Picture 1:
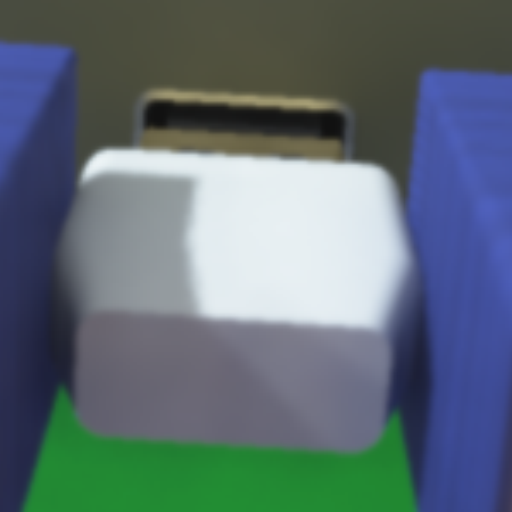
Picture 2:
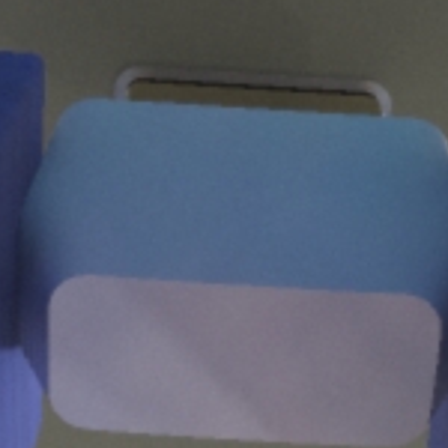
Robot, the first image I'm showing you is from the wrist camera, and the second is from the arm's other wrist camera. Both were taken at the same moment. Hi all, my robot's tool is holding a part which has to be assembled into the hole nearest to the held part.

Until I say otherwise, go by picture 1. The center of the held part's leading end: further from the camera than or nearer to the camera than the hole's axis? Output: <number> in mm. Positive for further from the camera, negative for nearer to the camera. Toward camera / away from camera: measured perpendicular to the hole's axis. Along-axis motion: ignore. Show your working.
Picture 1: leading end at (241, 164), hole at (243, 138)
Picture 2: leading end at (252, 128), hole at (250, 127)
Let g be the gap along the axis, d the offset away from picture 1's camera, and s the offset to the right in picture 1
s ≈ -0.1 mm
In picture 1 it looks 1.9 mm out along the axis: 0.37 g + 0.93 d = 1.9
In picture 2 it looks 0.1 mm out along the axis: 0.34 g - 0.94 d = 0.1
Solving: g = 2.8 mm, d = 0.9 mm
Answer: +0.9
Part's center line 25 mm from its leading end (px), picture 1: (233, 350)
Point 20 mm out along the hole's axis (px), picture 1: (238, 263)
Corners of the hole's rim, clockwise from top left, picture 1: (144, 97), (347, 110), (341, 178), (141, 165)
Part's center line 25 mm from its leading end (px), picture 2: (243, 330)
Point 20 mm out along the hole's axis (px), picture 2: (244, 271)
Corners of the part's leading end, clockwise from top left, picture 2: (127, 80), (382, 95), (374, 175), (125, 159)
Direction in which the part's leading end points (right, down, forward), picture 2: [0.02, -0.26, 0.97]
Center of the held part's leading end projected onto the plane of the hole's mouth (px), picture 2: (253, 112)
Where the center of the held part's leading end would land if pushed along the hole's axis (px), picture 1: (241, 150)
